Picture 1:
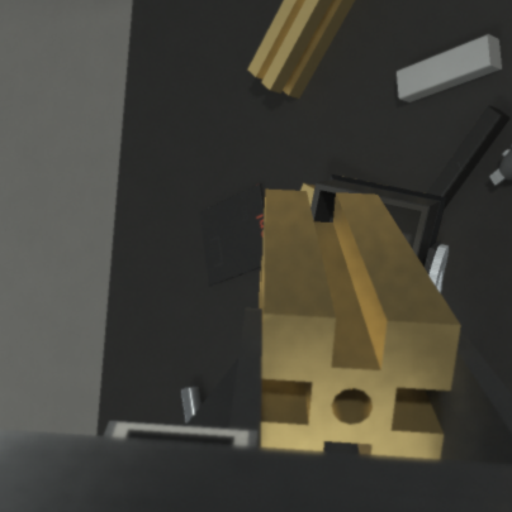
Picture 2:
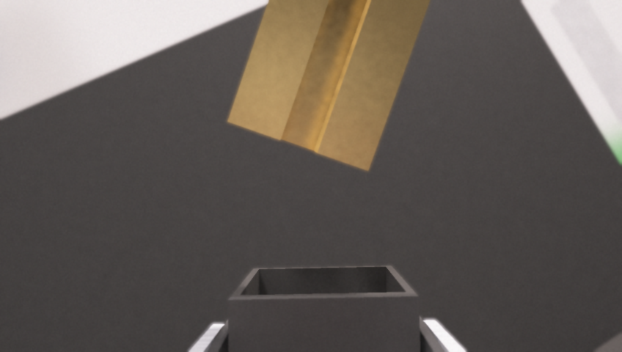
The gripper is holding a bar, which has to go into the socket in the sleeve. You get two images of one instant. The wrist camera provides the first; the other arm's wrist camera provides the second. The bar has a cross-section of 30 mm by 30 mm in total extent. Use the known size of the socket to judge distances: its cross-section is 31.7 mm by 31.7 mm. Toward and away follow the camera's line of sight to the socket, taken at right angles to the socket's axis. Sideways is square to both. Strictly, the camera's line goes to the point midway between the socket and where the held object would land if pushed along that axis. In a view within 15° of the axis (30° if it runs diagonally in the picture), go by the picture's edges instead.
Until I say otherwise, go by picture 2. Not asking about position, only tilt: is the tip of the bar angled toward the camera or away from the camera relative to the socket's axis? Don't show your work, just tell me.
Away
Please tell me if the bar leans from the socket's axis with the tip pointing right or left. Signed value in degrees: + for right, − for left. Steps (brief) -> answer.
Tip at [295, 143]
30 mm back along its center line: [339, 17]
If it were straight, that would be at [292, 13]
The difference has a component of 46.8 px right
At about 4.41 px/mm, that's 46.8 / 4.41 = 10.6 mm
Its tail end leans asin(10.6 / 30) = 21° that way, so its tip points left
So: -21
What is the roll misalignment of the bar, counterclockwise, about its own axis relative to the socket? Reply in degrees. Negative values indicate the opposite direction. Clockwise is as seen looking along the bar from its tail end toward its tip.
6
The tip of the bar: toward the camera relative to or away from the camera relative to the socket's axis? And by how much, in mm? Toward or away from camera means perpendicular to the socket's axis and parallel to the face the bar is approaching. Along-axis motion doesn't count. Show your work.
Picture 2: tip at [295, 143], socket at [322, 278]
Picture 1: tip at [316, 245], socket at [358, 250]
Let g be the gap along the axis, d the offset away from picture 2's camera, and s the offset to the right in picture 2
s ≈ -5.3 mm
In picture 2 it looks 30.5 mm out along the axis: 0.98 g + 0.17 d = 30.5
In picture 1 it looks -6.5 mm across the axis (down is positive): -0.78 d + 0.62 s = -6.5
Solving: g = 30.4 mm, d = 4.1 mm
So: Away, 4.1 mm
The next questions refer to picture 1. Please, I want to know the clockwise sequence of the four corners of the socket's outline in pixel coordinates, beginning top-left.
[320, 189], [421, 211], [397, 311], [300, 286]
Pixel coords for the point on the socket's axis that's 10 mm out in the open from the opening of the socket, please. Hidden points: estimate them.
[350, 254]
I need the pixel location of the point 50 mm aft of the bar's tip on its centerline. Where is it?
[330, 307]
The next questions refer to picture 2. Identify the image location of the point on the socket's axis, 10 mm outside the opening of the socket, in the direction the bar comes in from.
[321, 233]
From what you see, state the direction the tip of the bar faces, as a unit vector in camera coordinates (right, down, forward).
[-0.33, 0.94, 0.07]
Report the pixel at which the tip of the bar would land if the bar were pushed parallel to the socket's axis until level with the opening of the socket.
[298, 276]
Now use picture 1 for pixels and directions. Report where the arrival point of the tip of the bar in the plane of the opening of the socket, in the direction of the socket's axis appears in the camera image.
[344, 234]
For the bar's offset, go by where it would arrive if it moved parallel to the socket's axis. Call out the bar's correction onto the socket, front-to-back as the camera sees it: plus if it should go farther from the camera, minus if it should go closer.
-2.0 mm
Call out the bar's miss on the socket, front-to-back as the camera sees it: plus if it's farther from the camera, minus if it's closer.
+2.0 mm
